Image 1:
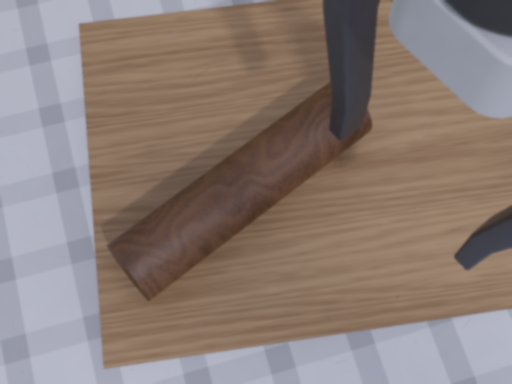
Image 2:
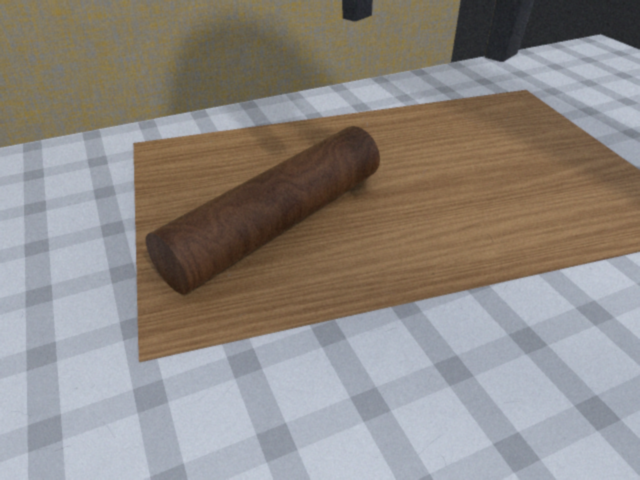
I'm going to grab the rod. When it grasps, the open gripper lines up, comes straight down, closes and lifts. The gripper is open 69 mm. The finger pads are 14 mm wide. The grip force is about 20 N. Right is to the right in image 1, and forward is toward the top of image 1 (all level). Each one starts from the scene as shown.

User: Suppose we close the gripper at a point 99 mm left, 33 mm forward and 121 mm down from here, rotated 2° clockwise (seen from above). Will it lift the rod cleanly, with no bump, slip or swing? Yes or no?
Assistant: Yes

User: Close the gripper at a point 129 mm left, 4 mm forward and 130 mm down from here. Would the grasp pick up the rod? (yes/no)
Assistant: yes

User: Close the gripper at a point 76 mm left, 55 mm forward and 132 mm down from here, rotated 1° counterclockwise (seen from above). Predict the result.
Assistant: It's held firmly, and lifts cleanly.

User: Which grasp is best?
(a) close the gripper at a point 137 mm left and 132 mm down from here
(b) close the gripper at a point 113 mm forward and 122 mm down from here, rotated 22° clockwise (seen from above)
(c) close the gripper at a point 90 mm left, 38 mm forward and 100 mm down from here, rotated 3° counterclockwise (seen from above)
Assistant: (a)

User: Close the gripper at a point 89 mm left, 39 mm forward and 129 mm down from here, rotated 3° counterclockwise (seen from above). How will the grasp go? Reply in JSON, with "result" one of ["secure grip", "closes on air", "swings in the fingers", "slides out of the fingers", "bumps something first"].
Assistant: {"result": "secure grip"}

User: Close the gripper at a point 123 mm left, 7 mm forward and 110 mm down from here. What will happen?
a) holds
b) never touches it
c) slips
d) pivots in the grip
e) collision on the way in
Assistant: c

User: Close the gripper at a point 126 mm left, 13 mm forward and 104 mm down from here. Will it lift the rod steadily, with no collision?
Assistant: No

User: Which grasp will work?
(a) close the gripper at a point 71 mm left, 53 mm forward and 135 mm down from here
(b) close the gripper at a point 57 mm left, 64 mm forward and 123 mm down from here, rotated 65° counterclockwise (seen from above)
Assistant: (a)
